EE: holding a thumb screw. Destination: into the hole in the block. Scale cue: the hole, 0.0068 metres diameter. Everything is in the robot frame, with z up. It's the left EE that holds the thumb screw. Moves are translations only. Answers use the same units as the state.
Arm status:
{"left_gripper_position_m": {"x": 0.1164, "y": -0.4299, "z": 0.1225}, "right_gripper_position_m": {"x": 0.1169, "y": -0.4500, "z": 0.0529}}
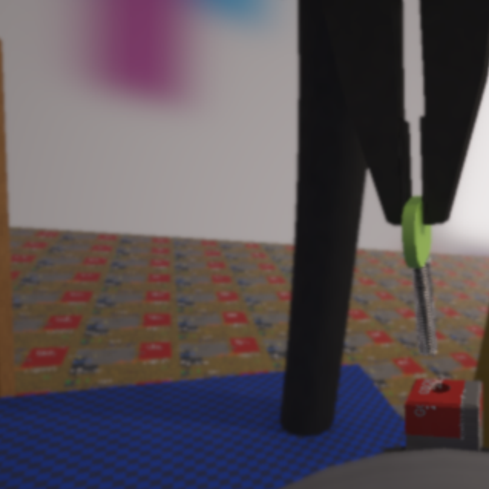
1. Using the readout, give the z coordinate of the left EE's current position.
0.1225 m
